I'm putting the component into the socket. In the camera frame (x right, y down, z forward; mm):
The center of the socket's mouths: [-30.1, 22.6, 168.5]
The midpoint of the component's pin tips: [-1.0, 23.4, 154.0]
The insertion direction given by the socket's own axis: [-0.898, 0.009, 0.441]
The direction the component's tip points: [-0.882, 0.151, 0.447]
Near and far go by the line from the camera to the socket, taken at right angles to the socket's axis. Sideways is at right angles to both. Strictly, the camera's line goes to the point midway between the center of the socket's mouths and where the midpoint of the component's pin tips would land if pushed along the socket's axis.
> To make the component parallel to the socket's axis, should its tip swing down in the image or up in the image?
up

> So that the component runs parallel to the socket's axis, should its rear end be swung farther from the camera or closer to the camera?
farther

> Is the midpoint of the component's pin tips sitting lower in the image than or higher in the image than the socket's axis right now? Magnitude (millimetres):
lower, 1.1 mm
